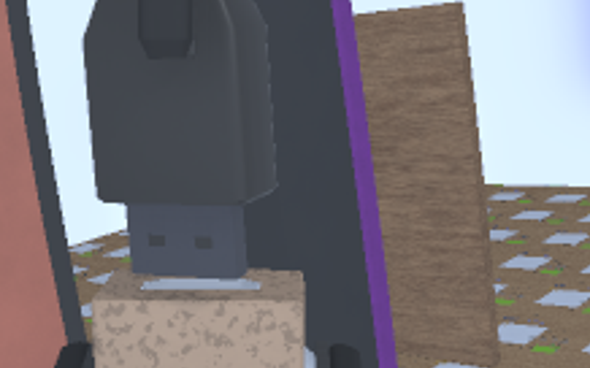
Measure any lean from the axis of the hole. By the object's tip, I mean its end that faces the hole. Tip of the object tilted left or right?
Right
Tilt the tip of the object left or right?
Left
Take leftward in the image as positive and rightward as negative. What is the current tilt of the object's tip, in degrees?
-4°
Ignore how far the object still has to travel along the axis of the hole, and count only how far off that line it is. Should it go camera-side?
No.
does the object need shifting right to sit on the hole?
yes
